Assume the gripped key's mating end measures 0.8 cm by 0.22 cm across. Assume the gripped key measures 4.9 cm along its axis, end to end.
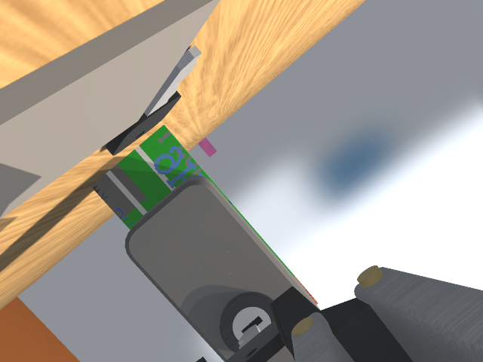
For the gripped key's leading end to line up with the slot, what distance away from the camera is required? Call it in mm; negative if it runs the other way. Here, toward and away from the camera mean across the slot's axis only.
-1.1
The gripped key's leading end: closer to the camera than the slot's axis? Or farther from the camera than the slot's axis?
Farther
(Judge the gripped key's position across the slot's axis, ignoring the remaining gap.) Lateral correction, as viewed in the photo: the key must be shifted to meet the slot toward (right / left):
Right
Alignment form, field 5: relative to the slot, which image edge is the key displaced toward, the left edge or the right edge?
Left edge
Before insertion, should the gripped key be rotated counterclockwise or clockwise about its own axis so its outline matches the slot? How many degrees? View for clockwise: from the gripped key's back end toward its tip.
Counterclockwise, 3 deg
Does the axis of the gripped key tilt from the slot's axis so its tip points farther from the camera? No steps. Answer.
Yes
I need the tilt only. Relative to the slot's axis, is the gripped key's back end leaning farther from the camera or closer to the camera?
Closer
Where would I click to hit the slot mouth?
[252, 325]
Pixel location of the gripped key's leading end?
[248, 333]
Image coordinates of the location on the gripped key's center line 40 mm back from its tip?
[254, 354]
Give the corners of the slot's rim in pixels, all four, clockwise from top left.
[240, 331], [258, 315], [263, 320], [245, 336]
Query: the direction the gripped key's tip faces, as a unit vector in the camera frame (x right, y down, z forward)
[-0.03, 0.20, 0.98]
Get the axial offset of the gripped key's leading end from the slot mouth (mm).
2.3 mm
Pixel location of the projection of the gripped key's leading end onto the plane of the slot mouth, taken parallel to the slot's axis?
[247, 330]
